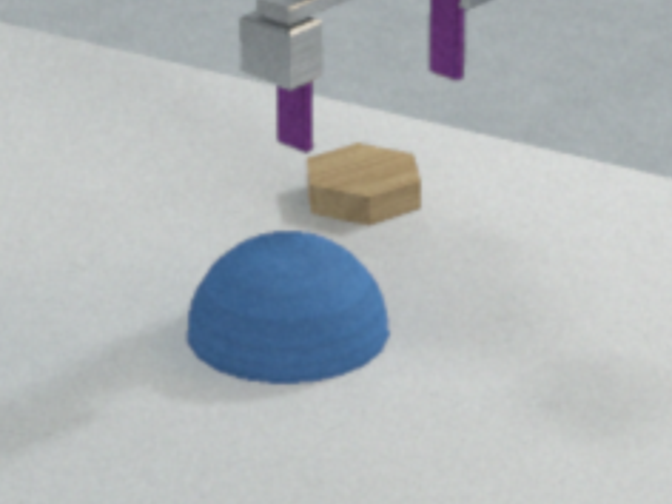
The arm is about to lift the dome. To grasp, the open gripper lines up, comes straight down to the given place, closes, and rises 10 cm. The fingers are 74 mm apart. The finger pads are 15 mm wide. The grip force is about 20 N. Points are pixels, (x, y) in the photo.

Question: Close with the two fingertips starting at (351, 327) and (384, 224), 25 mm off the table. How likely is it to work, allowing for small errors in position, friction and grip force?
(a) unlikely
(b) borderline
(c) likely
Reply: a
